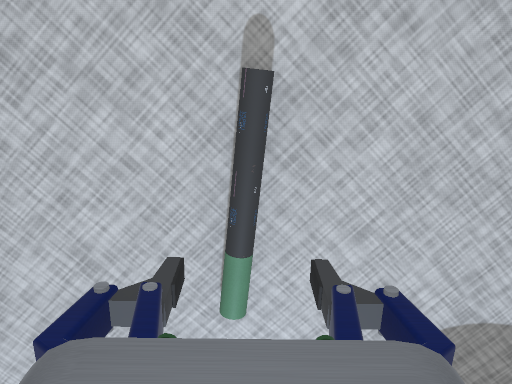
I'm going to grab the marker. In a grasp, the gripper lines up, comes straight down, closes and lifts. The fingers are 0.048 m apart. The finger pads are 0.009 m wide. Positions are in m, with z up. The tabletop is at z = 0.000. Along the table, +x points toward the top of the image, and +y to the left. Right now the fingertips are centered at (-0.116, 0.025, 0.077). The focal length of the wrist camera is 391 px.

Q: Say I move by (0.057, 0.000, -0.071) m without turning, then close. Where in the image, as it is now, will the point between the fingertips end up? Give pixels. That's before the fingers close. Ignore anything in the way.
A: (247, 101)

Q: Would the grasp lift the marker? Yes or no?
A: Yes
